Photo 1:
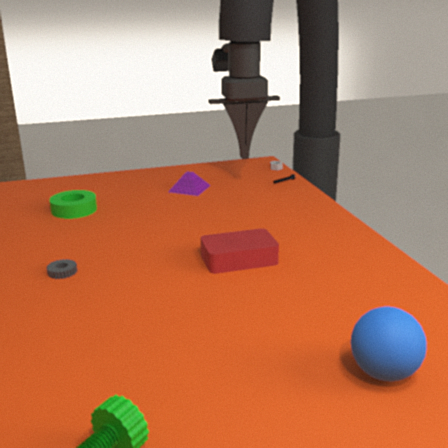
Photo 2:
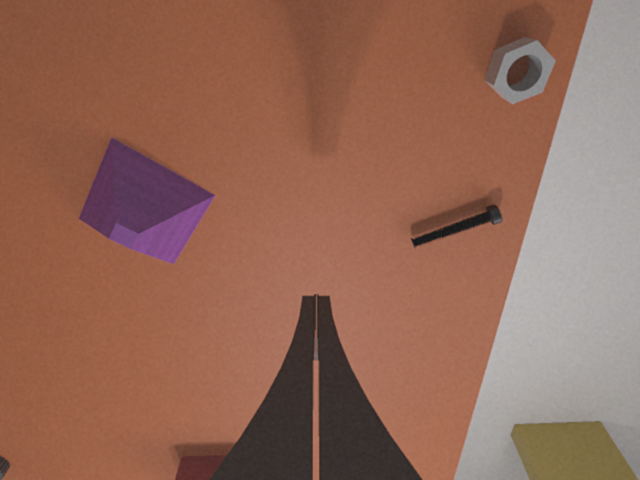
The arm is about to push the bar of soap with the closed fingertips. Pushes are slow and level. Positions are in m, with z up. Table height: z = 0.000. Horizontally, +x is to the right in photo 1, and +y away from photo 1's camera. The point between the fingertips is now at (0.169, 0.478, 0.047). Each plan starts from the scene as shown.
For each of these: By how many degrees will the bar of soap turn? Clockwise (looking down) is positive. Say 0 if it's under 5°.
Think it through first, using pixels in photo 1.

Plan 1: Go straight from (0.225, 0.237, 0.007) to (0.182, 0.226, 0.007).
Center of mass: (239, 250)
Path: (301, 253) to (264, 258)
Looking along the push, its line passes 0.018 m left of the center of mass.
Pushing on the left turns it clockwise.
Answer: 9

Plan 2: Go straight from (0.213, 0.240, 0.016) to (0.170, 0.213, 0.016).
Center of mass: (239, 250)
Path: (291, 244) to (254, 255)
Looking along the push, its line passes 0.028 m left of the center of mass.
Pushing on the left turns it clockwise.
Answer: 28

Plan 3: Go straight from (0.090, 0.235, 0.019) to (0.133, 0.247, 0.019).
Center of mass: (239, 250)
Path: (180, 245) to (219, 240)
Looking along the push, its line passes 0.015 m left of the center of mass.
Pushing on the left turns it clockwise.
Answer: 10
